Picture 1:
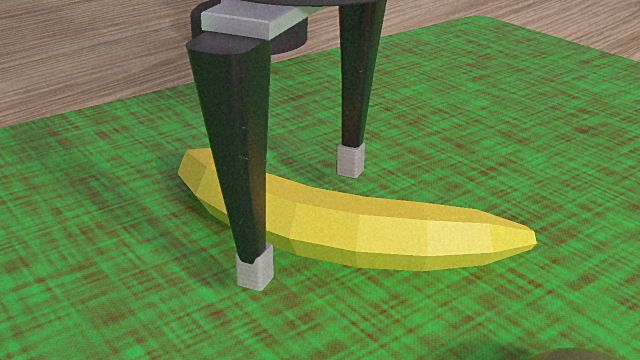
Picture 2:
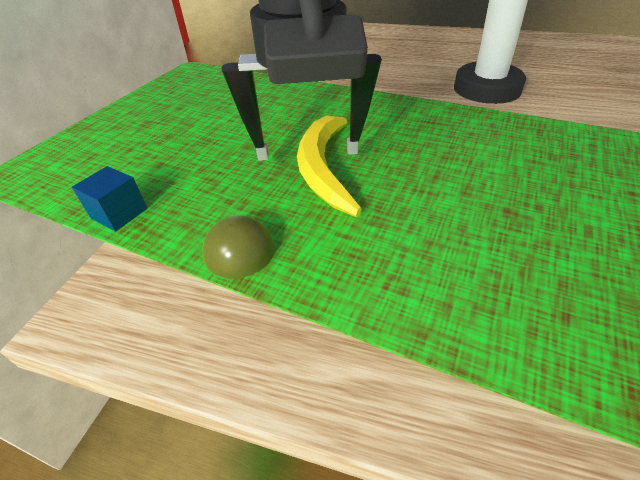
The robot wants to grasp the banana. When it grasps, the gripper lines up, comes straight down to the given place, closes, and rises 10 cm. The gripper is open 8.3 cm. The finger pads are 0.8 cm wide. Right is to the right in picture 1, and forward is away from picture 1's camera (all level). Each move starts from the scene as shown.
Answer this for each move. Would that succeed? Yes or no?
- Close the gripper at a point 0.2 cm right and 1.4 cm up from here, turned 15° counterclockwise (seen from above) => No
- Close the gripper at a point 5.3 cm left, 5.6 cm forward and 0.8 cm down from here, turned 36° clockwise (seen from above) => Yes
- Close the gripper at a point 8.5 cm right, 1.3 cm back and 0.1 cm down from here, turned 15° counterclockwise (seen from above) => No
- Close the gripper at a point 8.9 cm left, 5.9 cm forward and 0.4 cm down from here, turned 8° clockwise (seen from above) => No
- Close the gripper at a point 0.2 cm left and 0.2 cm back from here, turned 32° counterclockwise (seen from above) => No
